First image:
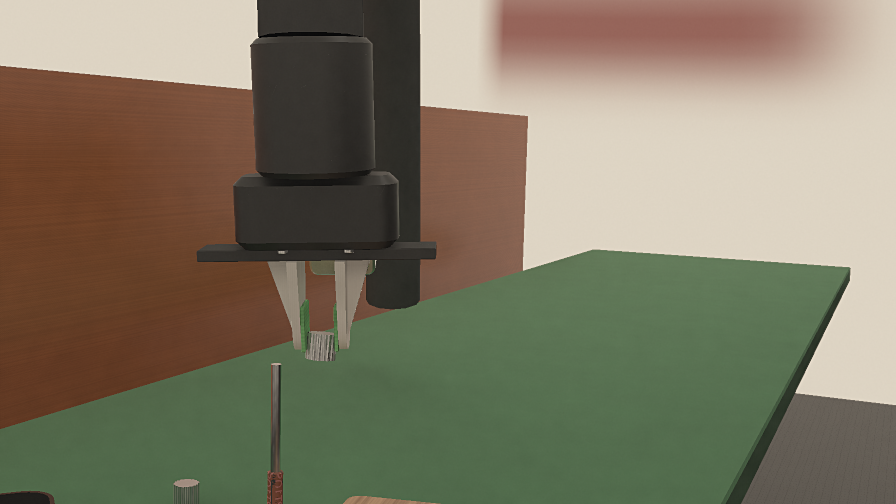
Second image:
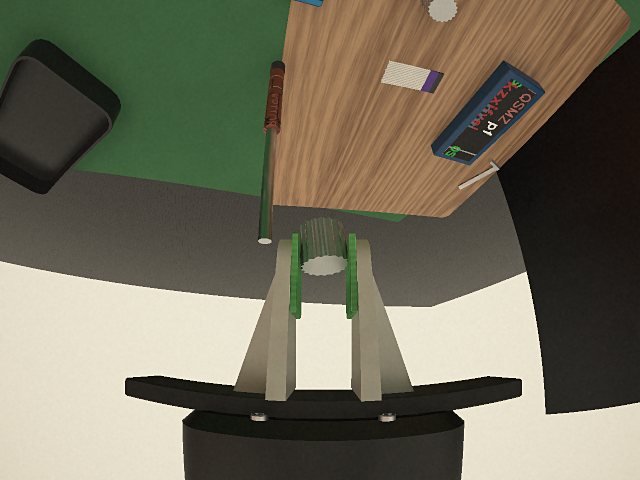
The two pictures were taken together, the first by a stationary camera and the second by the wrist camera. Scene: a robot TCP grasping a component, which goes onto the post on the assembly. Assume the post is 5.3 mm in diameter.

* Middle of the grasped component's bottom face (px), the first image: [320, 359]
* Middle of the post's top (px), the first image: [276, 364]
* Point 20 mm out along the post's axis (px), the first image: [276, 326]
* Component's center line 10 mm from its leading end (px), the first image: [321, 340]
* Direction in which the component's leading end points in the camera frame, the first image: [-0.09, 1.00, 0.02]
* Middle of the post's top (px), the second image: [264, 241]
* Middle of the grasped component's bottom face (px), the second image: [320, 229]
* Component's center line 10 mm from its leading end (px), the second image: [323, 255]
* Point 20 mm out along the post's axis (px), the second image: [263, 292]
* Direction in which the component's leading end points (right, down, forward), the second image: [-0.10, -0.87, 0.49]
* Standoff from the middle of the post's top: 1.0 mm
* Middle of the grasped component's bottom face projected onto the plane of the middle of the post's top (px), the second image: [320, 226]
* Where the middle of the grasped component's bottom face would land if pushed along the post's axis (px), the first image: [320, 360]
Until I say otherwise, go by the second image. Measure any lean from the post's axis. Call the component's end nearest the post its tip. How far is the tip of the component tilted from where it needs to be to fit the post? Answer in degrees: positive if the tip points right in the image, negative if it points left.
-3°
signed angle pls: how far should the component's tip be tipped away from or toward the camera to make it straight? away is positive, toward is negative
-6°
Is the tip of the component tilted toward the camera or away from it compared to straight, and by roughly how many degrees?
Away from the camera, 6°
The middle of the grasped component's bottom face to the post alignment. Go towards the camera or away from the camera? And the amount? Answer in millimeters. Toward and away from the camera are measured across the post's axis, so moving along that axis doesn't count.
12.5 mm away
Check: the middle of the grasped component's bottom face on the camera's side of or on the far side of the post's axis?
Camera's side
